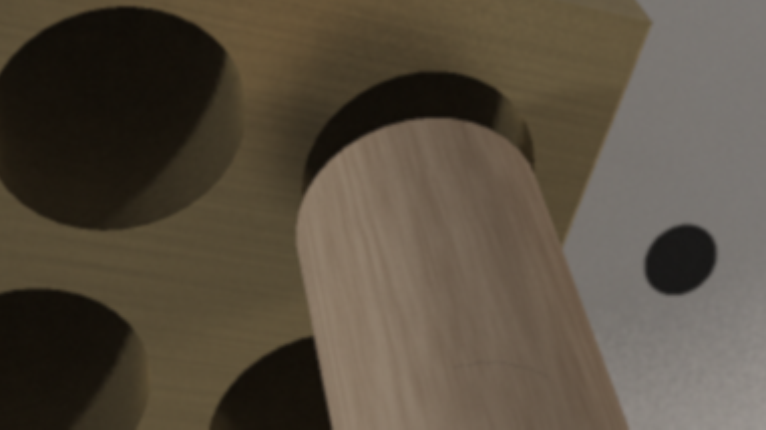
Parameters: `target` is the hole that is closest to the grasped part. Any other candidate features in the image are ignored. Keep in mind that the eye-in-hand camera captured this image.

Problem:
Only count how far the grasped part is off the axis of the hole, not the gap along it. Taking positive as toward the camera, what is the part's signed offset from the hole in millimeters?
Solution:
+2 mm
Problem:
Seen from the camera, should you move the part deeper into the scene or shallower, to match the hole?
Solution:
Deeper
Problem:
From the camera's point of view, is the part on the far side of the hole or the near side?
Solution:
The near side
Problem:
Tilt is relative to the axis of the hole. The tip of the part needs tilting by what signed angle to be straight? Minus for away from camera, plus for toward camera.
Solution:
-4°
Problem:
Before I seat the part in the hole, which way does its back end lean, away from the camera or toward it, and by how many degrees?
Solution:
Away from the camera, by 4 degrees.
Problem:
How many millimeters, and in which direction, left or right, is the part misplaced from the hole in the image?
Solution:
1 mm, left
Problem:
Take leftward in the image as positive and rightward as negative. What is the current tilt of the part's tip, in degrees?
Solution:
-4°
